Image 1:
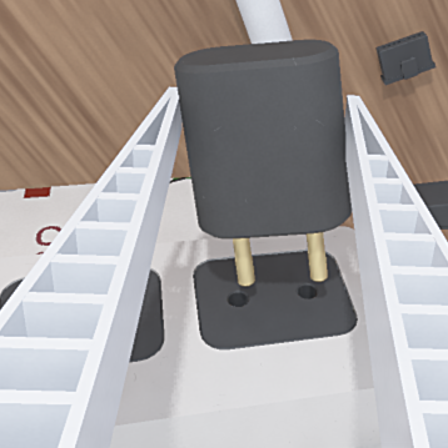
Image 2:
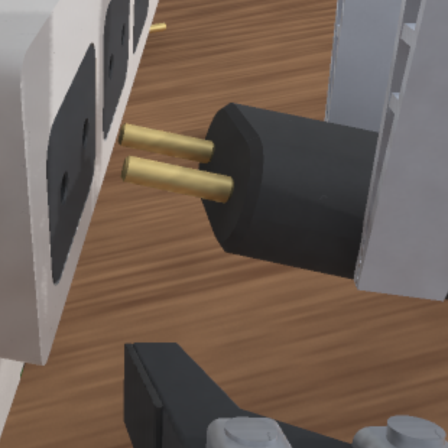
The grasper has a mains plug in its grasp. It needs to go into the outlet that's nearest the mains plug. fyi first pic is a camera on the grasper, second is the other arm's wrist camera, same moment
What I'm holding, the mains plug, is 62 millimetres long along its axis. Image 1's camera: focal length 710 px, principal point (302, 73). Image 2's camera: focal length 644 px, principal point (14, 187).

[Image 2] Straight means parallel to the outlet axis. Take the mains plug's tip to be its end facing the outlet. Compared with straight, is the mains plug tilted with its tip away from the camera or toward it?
It's tilted with its tip toward the camera.
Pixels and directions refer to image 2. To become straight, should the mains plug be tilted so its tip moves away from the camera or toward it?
It should be tilted so its tip moves away from the camera.
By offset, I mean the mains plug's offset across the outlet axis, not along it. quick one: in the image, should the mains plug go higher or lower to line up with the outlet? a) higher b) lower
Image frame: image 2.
b
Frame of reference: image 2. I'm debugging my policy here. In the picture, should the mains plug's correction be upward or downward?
Downward
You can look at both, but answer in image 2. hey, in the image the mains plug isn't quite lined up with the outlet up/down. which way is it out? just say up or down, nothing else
up
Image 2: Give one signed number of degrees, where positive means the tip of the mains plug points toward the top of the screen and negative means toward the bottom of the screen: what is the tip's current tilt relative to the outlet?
7
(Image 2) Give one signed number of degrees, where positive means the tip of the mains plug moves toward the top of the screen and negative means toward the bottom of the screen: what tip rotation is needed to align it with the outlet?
-7
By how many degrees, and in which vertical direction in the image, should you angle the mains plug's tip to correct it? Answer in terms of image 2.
7° down
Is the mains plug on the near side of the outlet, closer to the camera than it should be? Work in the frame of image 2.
Yes
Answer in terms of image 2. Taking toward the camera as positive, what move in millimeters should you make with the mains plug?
-3 mm
